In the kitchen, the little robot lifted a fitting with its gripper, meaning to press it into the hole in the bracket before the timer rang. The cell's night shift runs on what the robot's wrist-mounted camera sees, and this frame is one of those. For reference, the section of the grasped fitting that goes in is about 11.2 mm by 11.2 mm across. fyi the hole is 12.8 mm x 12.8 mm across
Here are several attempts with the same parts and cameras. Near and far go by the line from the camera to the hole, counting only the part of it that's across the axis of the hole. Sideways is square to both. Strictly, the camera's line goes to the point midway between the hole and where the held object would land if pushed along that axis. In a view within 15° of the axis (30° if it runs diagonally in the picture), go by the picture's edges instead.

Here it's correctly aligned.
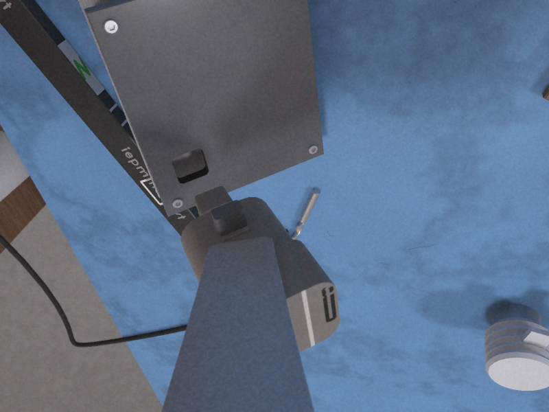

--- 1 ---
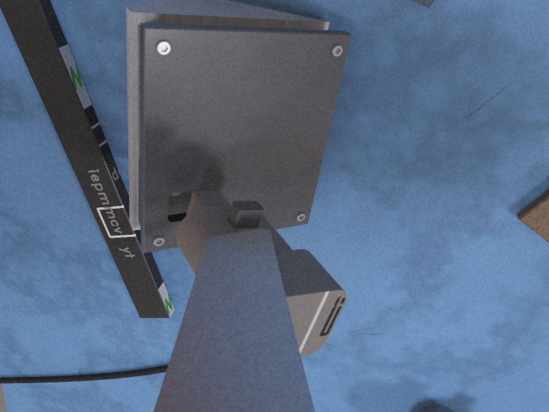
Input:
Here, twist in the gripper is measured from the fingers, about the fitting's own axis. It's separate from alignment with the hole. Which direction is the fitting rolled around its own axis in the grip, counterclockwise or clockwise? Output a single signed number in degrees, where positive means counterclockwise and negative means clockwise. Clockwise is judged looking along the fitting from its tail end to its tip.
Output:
-30
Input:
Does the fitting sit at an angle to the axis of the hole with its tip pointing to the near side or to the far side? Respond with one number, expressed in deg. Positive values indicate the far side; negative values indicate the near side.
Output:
-1
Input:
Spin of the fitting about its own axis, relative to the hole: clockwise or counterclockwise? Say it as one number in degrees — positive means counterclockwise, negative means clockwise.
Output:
-11

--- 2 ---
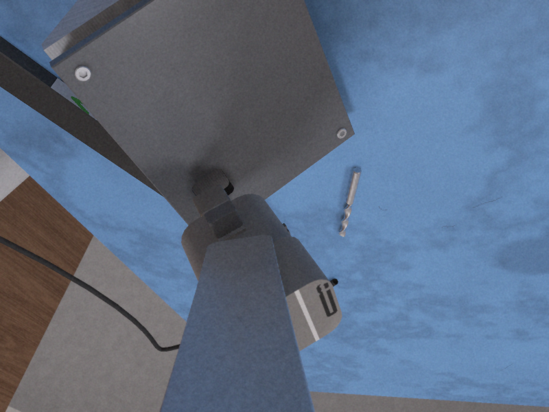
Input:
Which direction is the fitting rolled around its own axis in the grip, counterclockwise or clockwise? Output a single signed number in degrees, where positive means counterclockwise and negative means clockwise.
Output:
8
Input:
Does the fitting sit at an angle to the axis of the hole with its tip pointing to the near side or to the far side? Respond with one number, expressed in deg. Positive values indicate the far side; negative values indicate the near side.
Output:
0
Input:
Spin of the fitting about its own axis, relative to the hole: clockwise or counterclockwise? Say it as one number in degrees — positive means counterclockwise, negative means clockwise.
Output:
-8

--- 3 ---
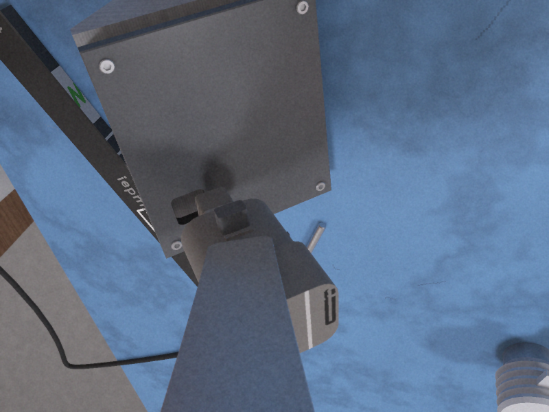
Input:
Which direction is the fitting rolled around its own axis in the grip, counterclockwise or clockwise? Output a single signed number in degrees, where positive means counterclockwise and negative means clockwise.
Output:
-4
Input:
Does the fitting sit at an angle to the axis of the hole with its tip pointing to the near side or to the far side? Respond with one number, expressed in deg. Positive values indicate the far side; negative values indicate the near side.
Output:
0
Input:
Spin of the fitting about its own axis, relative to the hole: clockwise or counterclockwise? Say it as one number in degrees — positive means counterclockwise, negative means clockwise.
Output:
-3

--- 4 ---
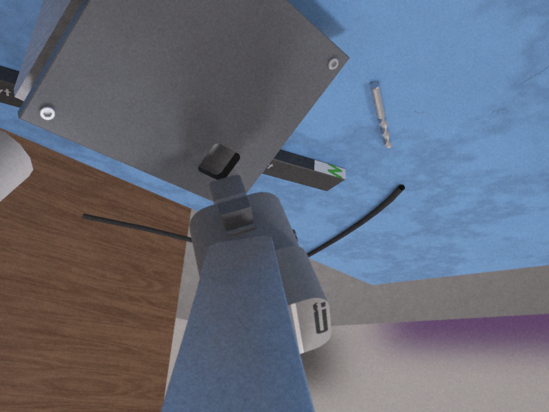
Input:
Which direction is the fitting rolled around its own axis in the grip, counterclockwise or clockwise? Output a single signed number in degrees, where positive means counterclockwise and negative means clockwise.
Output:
0
